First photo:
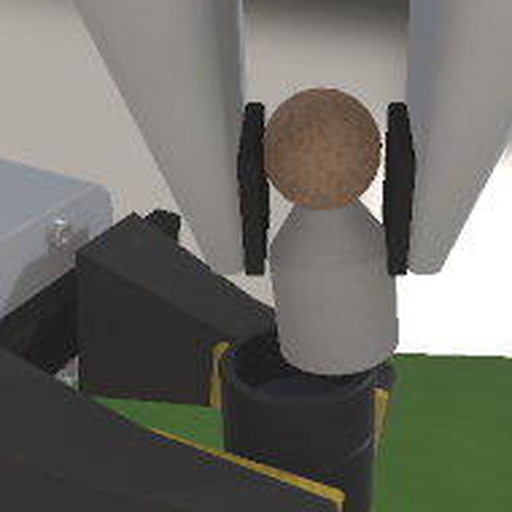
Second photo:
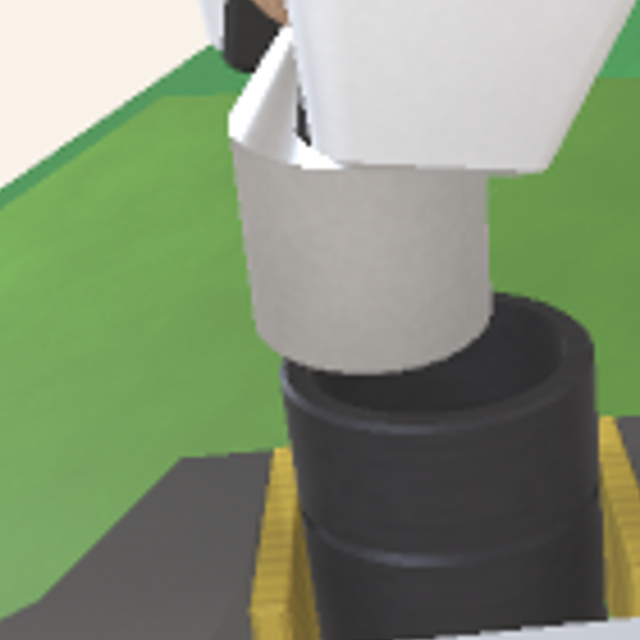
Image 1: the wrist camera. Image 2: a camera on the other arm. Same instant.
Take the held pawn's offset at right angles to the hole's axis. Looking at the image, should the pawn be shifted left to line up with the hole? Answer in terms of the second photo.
No

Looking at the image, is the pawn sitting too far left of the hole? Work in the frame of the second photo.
Yes

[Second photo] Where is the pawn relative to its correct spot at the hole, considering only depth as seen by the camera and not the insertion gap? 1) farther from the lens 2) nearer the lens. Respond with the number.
1

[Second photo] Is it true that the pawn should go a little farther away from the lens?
No

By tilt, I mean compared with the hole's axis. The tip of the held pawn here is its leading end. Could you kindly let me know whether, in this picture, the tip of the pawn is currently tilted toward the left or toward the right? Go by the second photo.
The tip is tilted toward the left.

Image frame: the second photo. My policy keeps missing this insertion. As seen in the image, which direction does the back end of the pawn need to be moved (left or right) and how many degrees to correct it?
Left, 1.8 degrees

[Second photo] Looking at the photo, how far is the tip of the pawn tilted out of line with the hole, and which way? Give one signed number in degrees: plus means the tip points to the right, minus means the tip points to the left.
-1.8°

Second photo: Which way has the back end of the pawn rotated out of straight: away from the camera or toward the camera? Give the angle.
Toward the camera, 4.8°
